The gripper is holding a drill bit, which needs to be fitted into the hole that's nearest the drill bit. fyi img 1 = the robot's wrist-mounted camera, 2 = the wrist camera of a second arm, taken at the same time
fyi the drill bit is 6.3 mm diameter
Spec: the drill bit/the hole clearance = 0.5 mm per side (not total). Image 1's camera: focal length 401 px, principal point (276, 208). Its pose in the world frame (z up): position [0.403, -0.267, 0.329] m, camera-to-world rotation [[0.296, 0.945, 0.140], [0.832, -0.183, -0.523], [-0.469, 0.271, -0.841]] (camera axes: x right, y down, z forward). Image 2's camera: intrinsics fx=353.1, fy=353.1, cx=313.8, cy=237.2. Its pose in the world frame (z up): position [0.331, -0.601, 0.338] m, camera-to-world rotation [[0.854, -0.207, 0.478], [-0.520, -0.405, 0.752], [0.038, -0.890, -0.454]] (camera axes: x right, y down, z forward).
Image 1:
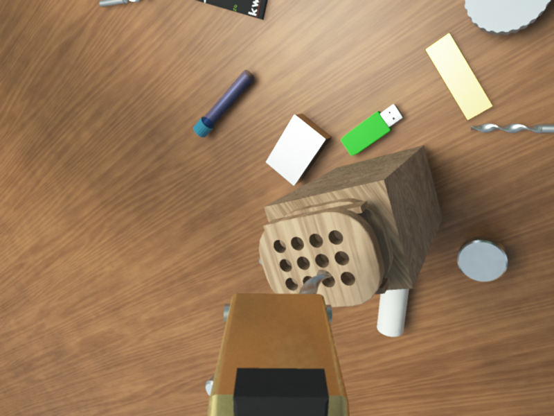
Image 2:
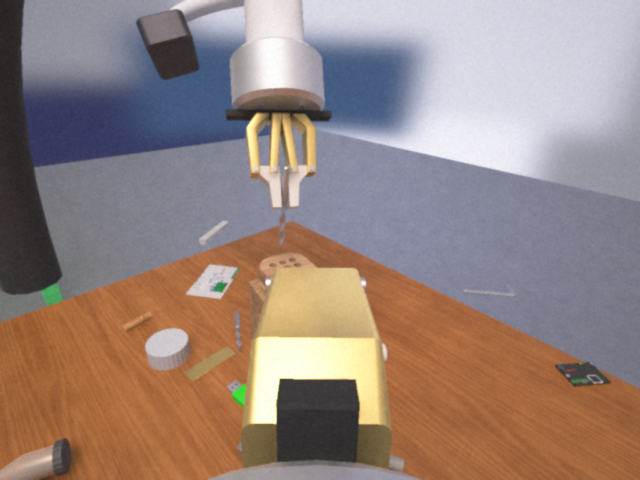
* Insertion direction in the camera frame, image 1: [0.47, -0.27, 0.84]
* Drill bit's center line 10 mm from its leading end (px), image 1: (314, 284)
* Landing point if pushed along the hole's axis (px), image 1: (341, 254)
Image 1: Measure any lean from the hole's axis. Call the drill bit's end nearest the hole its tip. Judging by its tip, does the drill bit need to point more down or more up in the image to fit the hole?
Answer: down
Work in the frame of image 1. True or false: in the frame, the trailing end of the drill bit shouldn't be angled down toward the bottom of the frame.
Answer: True
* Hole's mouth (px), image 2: (282, 262)
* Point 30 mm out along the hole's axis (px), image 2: (282, 234)
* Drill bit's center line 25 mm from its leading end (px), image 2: (282, 219)
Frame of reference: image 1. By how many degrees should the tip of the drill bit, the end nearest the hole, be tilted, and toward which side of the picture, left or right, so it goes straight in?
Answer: 3° to the left
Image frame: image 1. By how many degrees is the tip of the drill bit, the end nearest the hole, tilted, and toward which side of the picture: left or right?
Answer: 3° to the right
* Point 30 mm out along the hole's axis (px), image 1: (317, 286)
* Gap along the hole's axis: 20.8 mm
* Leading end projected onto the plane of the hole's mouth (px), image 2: (281, 262)
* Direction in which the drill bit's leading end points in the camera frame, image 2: [-0.11, 0.86, 0.49]
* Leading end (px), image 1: (324, 273)
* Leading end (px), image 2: (281, 243)
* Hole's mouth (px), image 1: (341, 258)
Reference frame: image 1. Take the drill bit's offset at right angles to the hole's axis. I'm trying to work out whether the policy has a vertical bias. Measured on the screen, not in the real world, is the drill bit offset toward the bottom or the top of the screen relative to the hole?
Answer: Top
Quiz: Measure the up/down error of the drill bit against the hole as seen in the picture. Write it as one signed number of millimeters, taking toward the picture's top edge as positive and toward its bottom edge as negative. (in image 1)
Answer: +1.6 mm
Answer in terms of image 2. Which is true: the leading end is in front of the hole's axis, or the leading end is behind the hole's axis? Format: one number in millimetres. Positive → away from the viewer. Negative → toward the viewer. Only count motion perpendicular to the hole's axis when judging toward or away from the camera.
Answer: -0.5
